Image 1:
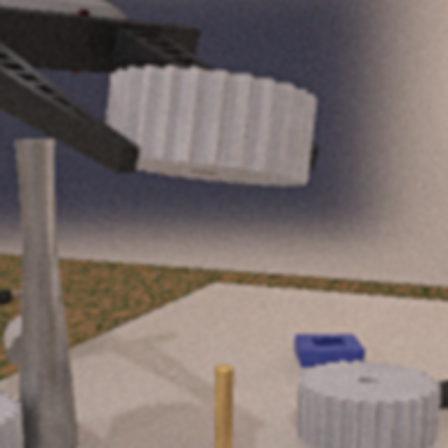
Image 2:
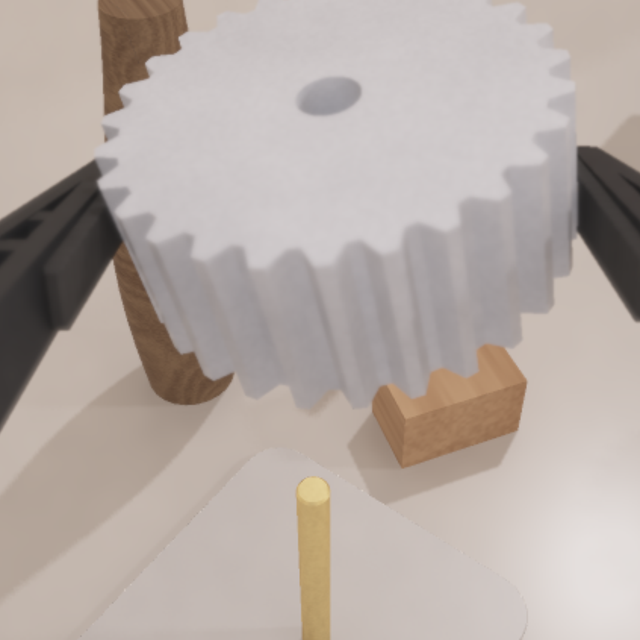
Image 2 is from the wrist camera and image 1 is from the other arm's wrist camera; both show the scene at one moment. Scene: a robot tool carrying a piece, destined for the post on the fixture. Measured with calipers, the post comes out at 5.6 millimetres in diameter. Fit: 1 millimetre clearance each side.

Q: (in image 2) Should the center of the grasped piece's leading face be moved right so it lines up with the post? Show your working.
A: Bottom at [359, 234], post at [313, 489]
Gap along the axis ≈ 54.3 mm
Pushed straight on, it lands at [353, 489]
Its miss has a component of 40.8 px right
Scale that way ≈ 6.16 px/mm
Offset = 40.8 / 6.16 = 6.6 mm
So: No

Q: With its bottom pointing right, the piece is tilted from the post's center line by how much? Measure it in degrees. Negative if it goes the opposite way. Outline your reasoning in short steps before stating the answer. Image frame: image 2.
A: Bottom at [359, 234]
20 mm back along its center line: [330, 105]
If it were straight, that would be at [362, 98]
The difference has a component of 31.9 px left
At about 8.87 px/mm, that's 31.9 / 8.87 = 3.6 mm
Its rear end leans asin(3.6 / 20) = 10° that way, so its bottom points right
So: 10

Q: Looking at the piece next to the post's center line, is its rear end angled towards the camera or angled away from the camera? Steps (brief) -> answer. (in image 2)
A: If it were straight, the piece would be seen about 50° from end-on
It's seen about 48° from end-on
Its rear end leans 50 - 48 = 2° towards the camera, so its bottom points away from the camera
So: Towards

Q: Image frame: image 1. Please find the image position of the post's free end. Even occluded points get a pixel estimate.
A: [224, 366]

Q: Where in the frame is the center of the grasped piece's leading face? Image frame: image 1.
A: [204, 172]

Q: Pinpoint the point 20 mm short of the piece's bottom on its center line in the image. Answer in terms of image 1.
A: [213, 95]

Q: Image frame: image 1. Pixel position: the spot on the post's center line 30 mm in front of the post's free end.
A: [224, 261]

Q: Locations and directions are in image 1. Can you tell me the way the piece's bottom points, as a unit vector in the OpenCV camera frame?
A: [-0.11, 0.99, 0.08]

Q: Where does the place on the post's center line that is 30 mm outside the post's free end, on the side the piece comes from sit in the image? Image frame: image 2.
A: [310, 364]

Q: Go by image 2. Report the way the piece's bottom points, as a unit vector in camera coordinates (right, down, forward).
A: [0.17, 0.74, 0.65]

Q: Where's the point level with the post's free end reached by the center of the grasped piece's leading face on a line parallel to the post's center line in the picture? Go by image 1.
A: [205, 371]
